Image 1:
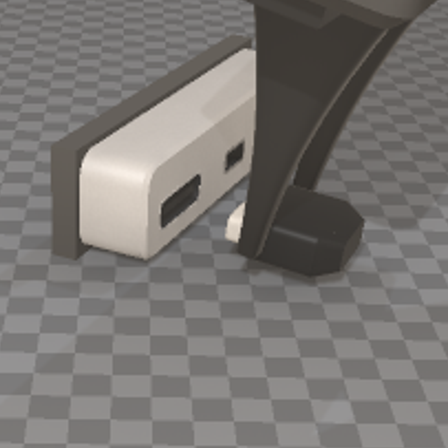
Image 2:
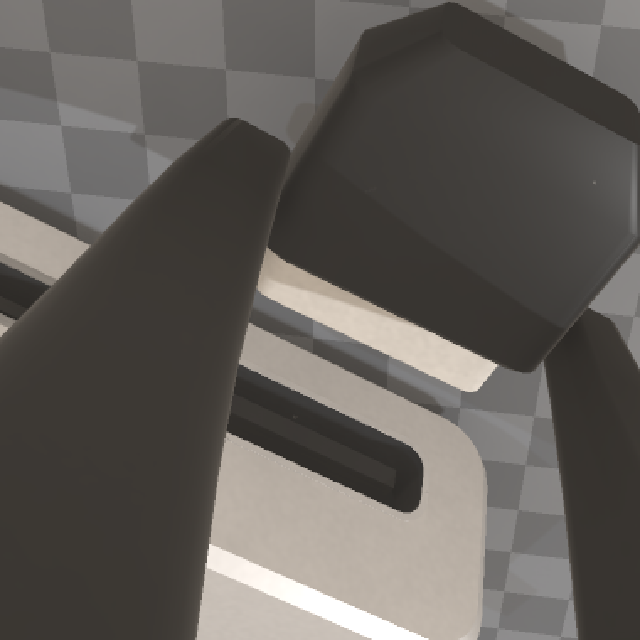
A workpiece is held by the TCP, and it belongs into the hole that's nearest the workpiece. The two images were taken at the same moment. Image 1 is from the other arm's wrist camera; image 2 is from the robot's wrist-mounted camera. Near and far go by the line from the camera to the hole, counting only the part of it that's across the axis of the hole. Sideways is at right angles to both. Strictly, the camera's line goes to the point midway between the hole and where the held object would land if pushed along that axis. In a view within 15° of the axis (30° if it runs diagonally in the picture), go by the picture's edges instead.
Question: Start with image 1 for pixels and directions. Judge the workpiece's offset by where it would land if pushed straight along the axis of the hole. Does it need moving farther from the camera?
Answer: No.
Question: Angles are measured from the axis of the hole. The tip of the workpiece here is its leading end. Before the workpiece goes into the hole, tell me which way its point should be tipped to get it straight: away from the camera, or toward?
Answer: Away
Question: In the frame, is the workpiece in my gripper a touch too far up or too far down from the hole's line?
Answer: up
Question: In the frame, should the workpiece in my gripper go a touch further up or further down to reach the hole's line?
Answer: down
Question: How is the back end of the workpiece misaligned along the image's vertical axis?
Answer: Tilted down
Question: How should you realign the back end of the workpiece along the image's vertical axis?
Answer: Tilt it up
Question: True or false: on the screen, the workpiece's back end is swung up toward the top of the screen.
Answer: False
